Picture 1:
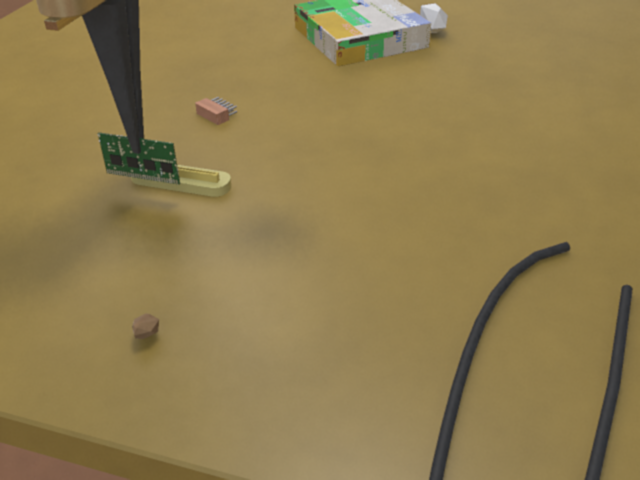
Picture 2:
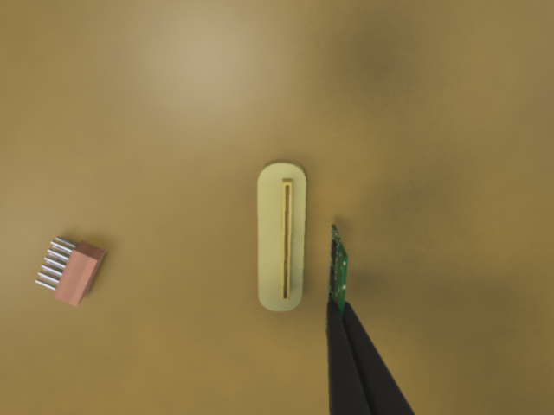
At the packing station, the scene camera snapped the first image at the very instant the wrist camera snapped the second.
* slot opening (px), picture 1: (179, 168)
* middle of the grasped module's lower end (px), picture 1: (143, 178)
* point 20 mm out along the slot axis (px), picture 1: (175, 145)
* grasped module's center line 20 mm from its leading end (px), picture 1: (138, 155)
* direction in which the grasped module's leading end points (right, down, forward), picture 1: [0.02, 0.79, 0.61]
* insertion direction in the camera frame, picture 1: [0.02, 0.79, 0.61]
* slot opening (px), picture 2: (286, 244)
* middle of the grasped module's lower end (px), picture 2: (329, 280)
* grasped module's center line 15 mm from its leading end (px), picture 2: (334, 296)
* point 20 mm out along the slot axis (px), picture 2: (287, 263)
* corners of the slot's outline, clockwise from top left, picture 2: (285, 186), (289, 186), (287, 297), (283, 297)
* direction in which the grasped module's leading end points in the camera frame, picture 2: [-0.01, -0.34, 0.94]
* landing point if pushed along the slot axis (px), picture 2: (329, 279)
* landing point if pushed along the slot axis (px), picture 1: (143, 179)
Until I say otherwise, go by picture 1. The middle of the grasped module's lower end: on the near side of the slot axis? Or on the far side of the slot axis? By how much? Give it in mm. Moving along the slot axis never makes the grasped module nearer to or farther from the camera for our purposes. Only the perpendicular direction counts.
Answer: near side, 9 mm
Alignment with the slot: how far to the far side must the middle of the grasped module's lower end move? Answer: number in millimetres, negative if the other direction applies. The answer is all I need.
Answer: +9
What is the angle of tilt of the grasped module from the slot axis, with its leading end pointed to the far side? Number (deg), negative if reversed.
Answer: 0
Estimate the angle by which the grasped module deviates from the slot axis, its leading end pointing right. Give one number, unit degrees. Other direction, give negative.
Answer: 0
